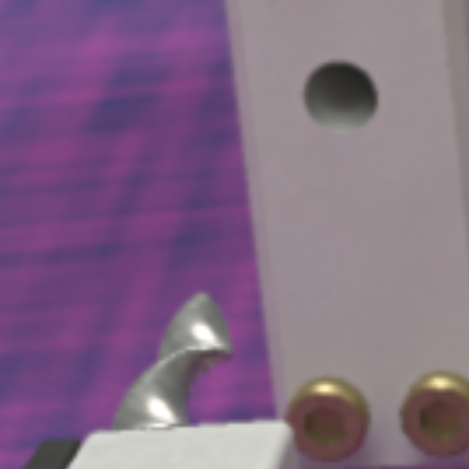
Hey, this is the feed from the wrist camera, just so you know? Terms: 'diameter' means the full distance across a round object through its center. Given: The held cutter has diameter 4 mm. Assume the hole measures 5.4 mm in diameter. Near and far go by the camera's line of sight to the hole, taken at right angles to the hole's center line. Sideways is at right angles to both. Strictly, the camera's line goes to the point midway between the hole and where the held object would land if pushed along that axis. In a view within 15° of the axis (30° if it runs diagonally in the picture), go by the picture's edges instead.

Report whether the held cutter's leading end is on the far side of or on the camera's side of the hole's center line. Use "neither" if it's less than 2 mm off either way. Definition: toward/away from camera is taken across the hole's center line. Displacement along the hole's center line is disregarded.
neither
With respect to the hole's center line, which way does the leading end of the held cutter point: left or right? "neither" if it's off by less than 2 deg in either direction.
neither
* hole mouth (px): (340, 96)
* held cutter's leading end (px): (210, 324)
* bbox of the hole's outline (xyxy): [303, 61, 378, 132]
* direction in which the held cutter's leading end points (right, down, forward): [0.05, -0.25, 0.97]
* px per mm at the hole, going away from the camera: 13.2
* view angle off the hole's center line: 21 deg
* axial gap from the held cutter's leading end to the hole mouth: 42 mm
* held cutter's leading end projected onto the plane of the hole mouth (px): (351, 93)
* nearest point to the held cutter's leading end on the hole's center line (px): (197, 328)
